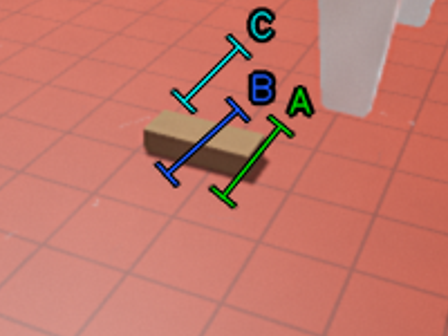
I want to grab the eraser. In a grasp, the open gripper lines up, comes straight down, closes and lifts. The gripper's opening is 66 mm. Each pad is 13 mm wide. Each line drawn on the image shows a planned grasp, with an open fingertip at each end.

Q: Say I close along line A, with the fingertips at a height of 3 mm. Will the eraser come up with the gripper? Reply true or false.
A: true
